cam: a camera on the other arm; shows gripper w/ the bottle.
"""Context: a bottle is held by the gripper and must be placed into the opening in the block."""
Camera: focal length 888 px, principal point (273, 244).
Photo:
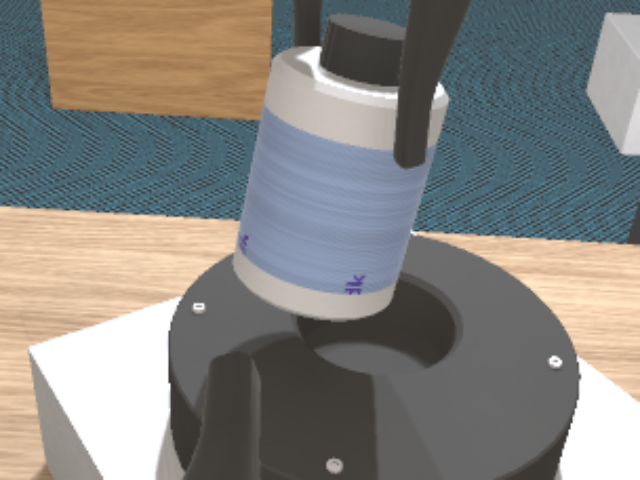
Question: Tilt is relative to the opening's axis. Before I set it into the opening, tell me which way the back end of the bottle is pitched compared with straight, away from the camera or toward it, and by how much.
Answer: Away from the camera by 9°

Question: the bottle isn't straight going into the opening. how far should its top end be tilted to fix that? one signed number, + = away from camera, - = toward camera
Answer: -9°

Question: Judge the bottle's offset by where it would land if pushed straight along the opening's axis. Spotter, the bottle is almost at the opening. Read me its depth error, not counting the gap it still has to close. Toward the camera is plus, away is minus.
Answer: +17.8 mm

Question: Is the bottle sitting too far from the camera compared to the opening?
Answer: No

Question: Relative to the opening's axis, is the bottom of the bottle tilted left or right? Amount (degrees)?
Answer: 8 deg left

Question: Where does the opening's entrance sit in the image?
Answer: (376, 316)

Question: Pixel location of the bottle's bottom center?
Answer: (311, 280)

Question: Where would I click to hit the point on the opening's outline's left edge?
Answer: (297, 308)

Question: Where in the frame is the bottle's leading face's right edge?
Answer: (384, 297)

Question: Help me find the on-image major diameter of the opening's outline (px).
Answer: 161

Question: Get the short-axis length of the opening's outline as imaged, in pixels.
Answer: 98

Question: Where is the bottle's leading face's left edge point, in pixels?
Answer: (239, 263)

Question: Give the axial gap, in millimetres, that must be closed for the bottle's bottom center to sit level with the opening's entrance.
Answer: 24.8 mm

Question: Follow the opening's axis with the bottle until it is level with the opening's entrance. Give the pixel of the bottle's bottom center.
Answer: (306, 344)
